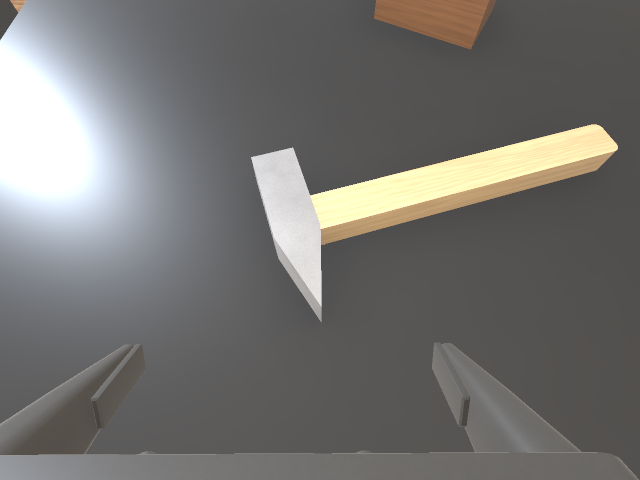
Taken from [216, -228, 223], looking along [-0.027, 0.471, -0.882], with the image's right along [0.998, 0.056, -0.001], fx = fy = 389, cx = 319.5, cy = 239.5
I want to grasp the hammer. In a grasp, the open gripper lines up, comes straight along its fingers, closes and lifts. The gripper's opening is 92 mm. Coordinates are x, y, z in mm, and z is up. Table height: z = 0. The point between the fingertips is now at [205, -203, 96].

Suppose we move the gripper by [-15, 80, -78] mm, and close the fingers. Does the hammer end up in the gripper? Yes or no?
Yes

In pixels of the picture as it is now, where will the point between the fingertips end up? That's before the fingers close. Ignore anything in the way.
[285, 243]

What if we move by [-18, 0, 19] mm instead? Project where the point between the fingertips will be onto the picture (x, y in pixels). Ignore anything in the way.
[219, 337]

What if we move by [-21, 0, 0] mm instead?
[223, 351]

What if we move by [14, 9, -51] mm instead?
[329, 359]

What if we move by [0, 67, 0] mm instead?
[304, 186]

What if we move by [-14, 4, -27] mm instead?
[259, 356]

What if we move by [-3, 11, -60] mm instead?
[293, 357]

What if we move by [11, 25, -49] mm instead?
[325, 324]

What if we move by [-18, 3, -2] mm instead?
[234, 344]
